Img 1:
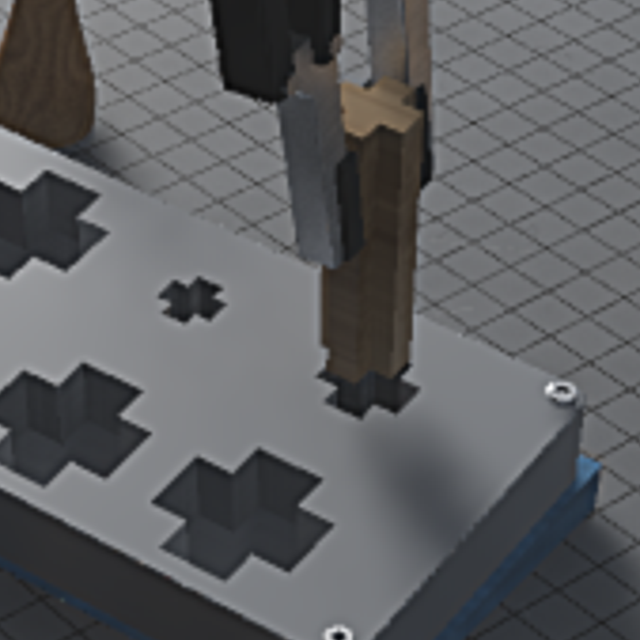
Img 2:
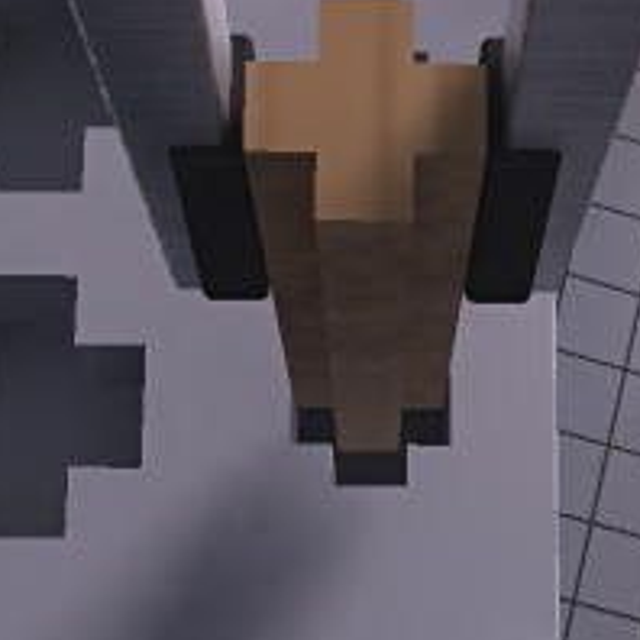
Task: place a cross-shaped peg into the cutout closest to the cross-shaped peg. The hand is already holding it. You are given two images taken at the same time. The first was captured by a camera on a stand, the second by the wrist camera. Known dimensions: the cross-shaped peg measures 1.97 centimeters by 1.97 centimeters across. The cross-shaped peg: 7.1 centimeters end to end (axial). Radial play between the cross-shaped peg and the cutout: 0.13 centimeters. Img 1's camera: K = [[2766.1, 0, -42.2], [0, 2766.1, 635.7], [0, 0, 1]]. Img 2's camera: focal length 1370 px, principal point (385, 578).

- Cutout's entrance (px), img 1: (368, 382)
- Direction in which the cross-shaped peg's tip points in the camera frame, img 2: [-0.01, 0.17, 0.99]
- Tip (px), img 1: (365, 352)
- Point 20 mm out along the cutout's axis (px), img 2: (369, 361)
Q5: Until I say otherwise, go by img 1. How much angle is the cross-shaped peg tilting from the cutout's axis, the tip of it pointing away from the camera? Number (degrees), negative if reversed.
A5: 0
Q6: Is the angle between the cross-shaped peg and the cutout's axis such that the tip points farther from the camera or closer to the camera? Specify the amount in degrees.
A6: 0 deg
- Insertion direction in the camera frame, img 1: [0.09, 0.65, 0.75]
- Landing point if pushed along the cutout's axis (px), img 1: (363, 380)
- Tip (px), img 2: (369, 379)
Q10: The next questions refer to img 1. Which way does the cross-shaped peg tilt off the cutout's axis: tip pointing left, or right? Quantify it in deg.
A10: 0 deg
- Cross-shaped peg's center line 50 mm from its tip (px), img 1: (371, 183)
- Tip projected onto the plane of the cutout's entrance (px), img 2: (369, 400)
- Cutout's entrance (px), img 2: (370, 408)
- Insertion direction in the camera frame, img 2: [-0.01, 0.17, 0.99]
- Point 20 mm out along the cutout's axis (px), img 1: (370, 319)
